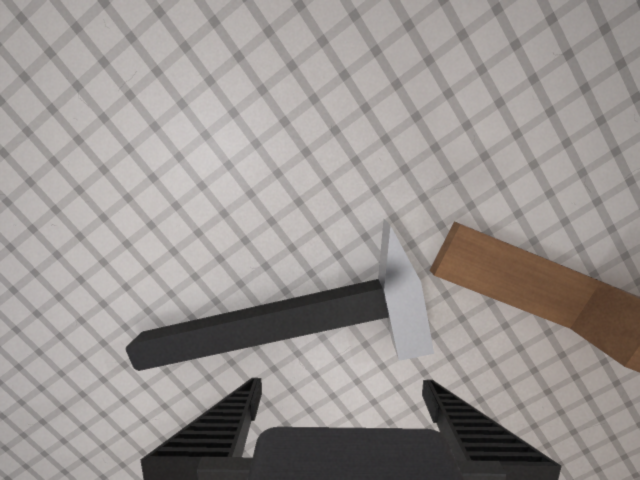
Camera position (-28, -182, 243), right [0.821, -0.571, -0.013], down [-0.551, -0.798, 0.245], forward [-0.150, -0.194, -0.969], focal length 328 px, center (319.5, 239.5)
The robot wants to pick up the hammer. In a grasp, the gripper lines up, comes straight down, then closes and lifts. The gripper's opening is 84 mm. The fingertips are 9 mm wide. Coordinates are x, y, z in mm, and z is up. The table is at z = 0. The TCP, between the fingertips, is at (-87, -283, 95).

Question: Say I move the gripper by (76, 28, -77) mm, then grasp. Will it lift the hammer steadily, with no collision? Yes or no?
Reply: No

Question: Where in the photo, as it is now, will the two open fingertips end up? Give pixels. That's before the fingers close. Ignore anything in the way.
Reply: (343, 230) and (464, 231)

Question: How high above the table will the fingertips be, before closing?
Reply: 18 mm
